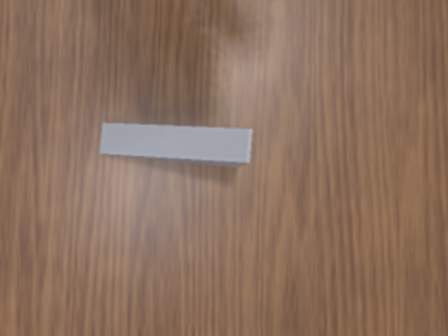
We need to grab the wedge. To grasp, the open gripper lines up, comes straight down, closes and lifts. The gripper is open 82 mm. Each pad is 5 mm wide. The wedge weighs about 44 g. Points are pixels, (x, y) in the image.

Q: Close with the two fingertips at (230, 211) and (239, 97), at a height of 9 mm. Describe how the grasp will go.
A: It's held firmly, and lifts cleanly.
